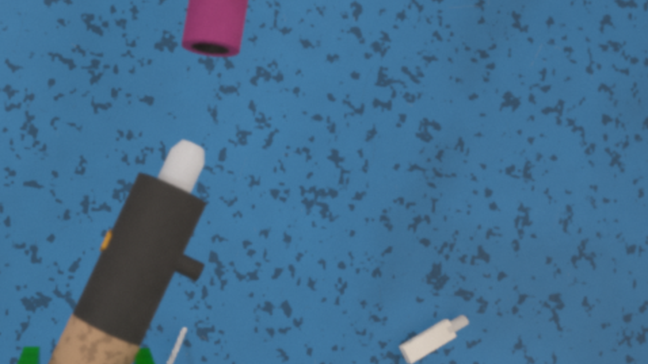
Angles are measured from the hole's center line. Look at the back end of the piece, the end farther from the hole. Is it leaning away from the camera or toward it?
Toward it

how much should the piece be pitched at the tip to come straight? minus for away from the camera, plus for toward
+2.4°

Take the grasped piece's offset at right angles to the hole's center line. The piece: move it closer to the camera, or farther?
Closer

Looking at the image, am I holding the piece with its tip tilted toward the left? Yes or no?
No
